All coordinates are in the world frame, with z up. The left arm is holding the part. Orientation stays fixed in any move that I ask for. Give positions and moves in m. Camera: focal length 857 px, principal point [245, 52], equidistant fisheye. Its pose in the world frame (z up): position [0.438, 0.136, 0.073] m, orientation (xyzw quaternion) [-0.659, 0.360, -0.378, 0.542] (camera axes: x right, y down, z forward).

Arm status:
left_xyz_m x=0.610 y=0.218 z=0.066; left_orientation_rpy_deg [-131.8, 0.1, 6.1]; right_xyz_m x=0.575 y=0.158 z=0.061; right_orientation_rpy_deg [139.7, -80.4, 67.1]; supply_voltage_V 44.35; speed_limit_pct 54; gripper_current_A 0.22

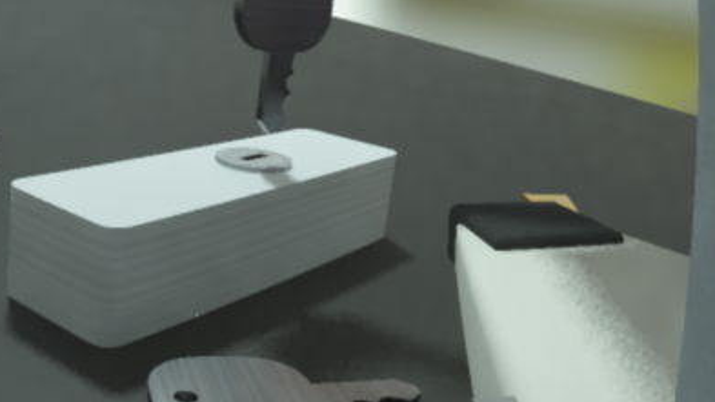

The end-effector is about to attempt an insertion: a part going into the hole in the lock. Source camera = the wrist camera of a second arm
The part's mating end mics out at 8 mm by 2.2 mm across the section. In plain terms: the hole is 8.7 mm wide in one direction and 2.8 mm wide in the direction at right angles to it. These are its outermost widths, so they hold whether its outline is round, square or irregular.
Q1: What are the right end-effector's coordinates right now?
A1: x=0.575 y=0.158 z=0.061
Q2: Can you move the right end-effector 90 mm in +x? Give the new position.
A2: x=0.665 y=0.158 z=0.061
